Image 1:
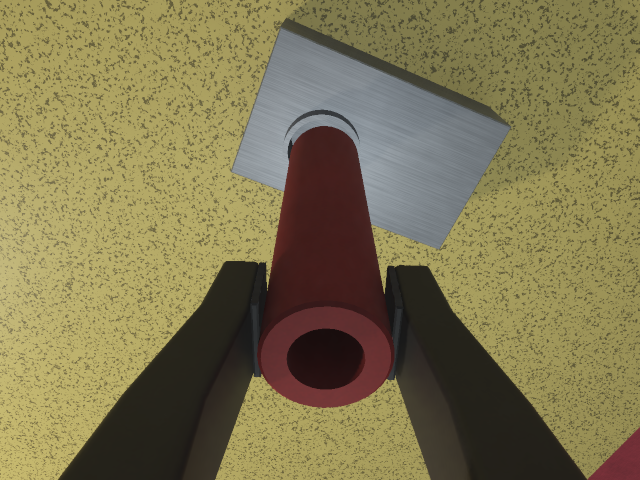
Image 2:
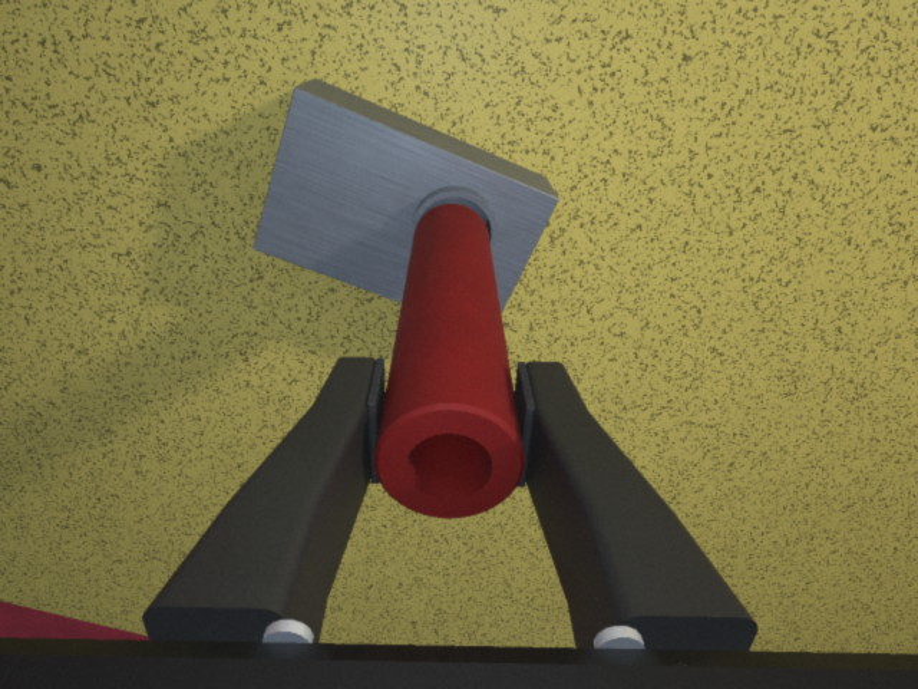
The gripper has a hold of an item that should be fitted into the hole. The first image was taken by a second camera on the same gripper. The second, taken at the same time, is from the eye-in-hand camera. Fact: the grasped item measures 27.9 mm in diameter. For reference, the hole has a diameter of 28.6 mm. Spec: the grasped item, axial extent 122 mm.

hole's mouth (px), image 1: [321, 153]
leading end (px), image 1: [324, 159]
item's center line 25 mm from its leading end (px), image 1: [324, 182]
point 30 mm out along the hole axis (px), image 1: [321, 180]
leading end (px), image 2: [451, 240]
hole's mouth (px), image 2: [454, 234]
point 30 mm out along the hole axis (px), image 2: [454, 263]
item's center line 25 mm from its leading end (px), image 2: [451, 266]
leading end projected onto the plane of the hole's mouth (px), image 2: [451, 234]
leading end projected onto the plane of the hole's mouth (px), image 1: [324, 153]
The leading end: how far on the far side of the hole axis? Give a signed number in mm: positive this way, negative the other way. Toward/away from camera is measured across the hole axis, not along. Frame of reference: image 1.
0
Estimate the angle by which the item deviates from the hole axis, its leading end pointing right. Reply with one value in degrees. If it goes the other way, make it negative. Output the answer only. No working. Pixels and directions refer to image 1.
0
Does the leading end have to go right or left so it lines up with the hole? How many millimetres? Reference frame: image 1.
left, 1 mm
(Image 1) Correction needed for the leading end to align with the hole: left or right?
left
